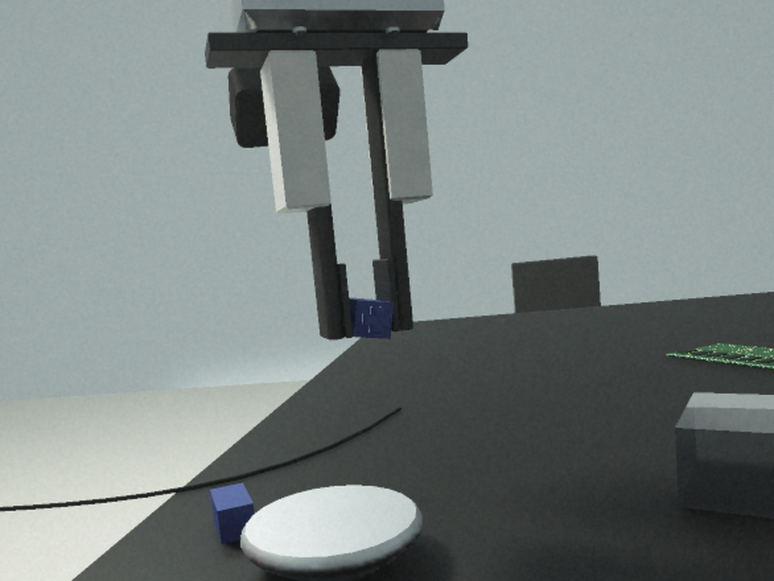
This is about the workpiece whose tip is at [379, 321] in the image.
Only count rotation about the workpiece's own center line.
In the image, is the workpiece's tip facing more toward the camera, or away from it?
Toward

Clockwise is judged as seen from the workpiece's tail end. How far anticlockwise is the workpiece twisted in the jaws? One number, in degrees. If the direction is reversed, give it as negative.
11

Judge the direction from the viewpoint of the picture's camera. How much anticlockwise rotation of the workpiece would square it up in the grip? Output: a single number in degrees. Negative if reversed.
11

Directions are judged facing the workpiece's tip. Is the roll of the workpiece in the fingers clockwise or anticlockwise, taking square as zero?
Clockwise

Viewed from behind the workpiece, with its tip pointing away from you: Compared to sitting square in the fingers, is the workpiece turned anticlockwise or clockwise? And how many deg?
Anticlockwise, 11°
